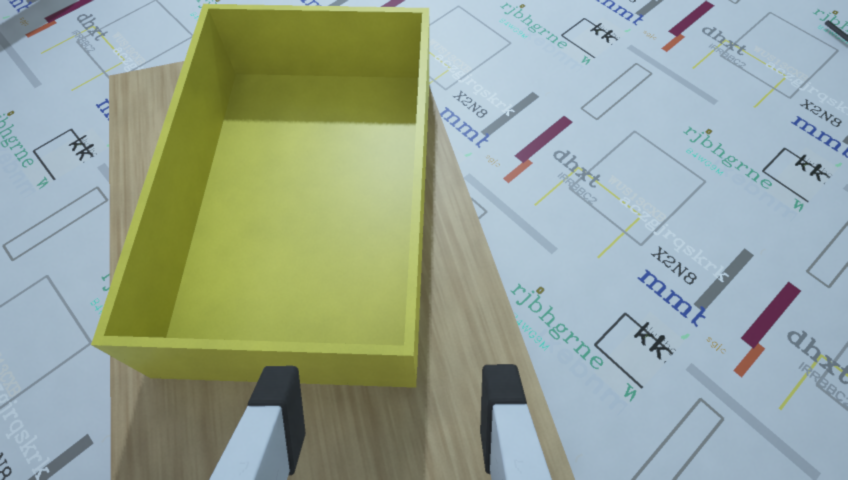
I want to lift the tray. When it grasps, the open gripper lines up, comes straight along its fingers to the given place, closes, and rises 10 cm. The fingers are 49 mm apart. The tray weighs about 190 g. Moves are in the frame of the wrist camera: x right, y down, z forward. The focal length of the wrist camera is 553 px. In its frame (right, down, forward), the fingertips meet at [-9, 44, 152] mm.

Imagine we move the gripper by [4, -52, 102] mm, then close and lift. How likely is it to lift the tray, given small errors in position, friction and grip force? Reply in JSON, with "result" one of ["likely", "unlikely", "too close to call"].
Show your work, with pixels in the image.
Open fingertips: [359, 223] and [466, 222]
Their height above the table: 49 mm
Way in: clear.
The fingers overlap it by 18 mm from their tips.
Width at the pads: 4 mm
Once gripped, the pads press on it head-on.
Weight: about 190 g
Center of mass: [303, 188]
The pads can hold that.
Answer: {"result": "likely"}

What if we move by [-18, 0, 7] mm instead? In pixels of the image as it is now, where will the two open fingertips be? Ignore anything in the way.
[246, 394] and [416, 393]

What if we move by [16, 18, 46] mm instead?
[376, 412] and [512, 411]
